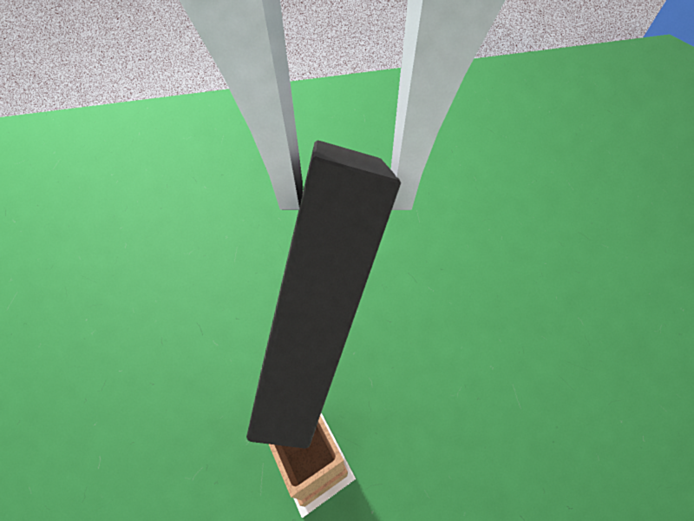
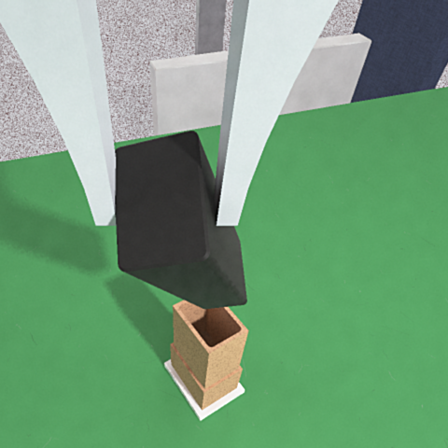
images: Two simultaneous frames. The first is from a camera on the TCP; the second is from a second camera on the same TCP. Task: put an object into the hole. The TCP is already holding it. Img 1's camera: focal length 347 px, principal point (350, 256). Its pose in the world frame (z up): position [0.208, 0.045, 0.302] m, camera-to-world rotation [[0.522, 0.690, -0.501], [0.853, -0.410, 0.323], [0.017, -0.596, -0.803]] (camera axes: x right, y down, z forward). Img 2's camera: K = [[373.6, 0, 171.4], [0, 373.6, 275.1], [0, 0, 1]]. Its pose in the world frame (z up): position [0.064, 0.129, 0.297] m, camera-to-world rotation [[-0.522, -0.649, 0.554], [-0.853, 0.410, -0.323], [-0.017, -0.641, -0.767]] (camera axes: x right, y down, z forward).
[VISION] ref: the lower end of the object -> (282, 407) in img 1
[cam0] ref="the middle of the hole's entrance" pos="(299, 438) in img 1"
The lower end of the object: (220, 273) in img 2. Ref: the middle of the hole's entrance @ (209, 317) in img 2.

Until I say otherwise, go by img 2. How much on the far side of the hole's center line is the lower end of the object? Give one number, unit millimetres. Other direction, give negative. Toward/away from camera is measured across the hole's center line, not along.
-3.7

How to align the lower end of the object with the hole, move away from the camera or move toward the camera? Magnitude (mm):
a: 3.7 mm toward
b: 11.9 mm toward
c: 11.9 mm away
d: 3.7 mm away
d

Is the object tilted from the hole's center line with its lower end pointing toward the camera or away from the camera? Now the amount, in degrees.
Away, 31°

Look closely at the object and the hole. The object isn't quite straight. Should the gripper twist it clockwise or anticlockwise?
anticlockwise

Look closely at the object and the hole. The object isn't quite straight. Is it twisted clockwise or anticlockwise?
clockwise

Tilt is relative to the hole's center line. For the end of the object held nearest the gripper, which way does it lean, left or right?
left
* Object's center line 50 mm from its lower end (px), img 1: (309, 313)
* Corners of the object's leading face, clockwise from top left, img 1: (261, 373), (310, 381), (307, 448), (247, 441)
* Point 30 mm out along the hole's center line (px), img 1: (293, 427)
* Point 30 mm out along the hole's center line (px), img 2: (212, 289)
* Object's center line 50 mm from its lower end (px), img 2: (202, 252)
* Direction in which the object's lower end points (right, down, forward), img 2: [0.28, 0.18, 0.94]
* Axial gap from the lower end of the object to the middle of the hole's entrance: 49.3 mm
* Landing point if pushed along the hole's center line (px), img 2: (214, 323)
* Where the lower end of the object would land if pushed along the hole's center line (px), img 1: (295, 430)

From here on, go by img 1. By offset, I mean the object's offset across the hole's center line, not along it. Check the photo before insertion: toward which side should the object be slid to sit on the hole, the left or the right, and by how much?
The right, 2.7 mm

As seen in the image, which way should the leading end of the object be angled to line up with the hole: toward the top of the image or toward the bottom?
top
